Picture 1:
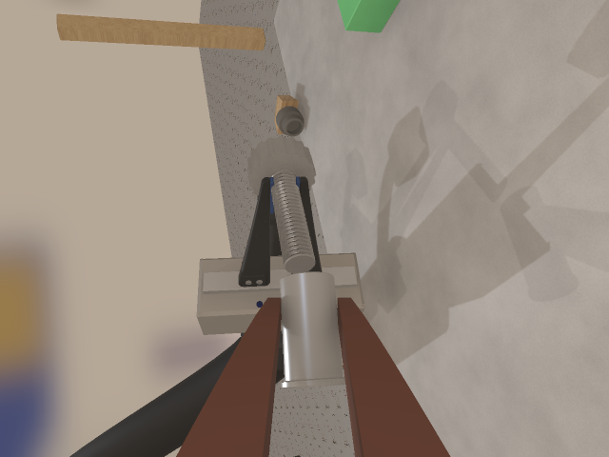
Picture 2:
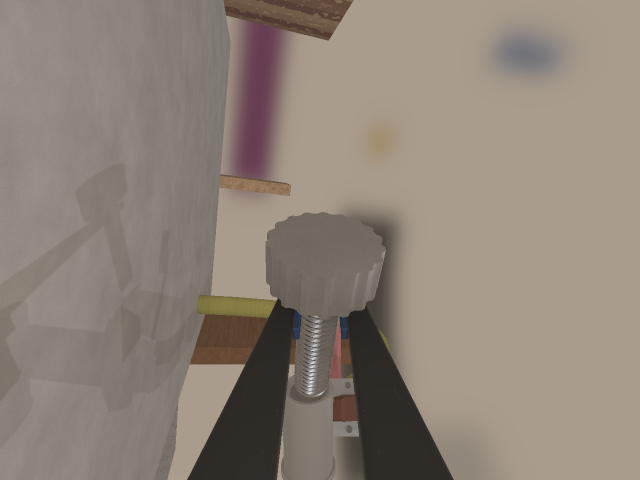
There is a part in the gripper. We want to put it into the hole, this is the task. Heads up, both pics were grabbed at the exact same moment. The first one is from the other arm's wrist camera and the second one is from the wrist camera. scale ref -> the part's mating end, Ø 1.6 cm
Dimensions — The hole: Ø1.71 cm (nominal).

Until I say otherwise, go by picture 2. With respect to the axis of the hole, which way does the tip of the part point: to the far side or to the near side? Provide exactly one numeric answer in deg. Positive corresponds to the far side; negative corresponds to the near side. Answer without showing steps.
21.2
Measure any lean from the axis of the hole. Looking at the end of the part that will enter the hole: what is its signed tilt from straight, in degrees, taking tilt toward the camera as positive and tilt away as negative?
-21.2°
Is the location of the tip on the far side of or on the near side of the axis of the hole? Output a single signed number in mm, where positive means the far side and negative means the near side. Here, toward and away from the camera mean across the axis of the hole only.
-8.3
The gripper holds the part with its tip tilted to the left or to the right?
The tip is tilted to the left.
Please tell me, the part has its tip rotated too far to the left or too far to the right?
Too far to the left.
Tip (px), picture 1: [300, 264]
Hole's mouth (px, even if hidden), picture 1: [306, 278]
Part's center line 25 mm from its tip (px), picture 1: [292, 226]
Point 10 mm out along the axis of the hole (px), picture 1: [305, 257]
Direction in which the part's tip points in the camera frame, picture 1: [0.17, 0.74, -0.65]
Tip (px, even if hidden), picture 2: [311, 381]
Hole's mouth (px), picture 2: [307, 387]
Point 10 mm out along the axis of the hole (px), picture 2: [307, 368]
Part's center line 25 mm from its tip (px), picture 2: [315, 344]
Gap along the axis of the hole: 8.8 mm
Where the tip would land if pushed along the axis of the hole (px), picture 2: [311, 398]
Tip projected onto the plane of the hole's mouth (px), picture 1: [301, 283]
